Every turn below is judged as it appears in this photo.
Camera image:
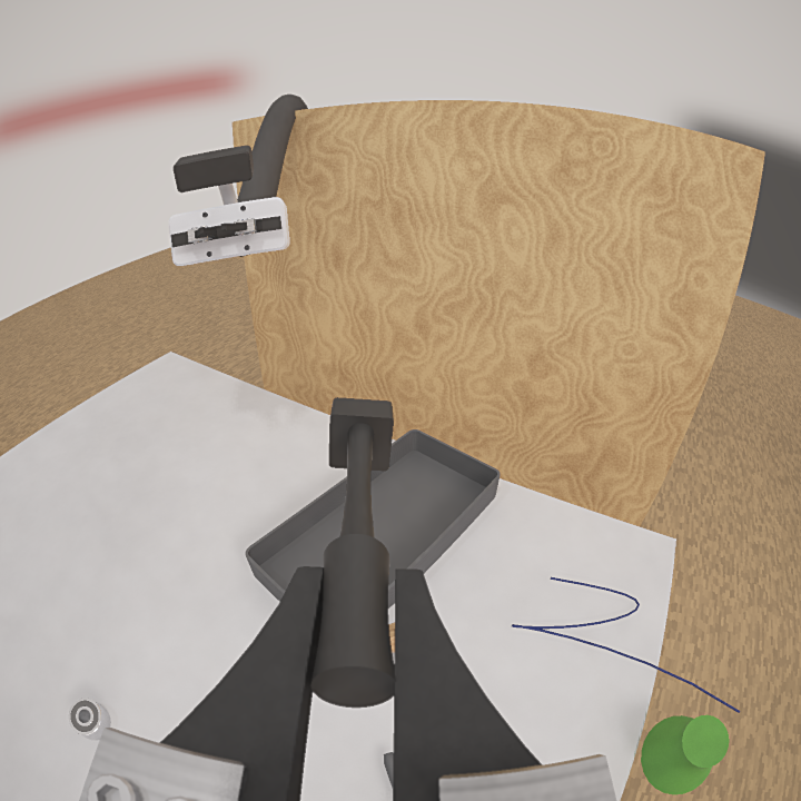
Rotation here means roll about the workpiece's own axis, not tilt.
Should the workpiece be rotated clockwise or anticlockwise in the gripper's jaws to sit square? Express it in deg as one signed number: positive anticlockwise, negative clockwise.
5.9
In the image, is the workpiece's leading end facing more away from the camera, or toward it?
Away
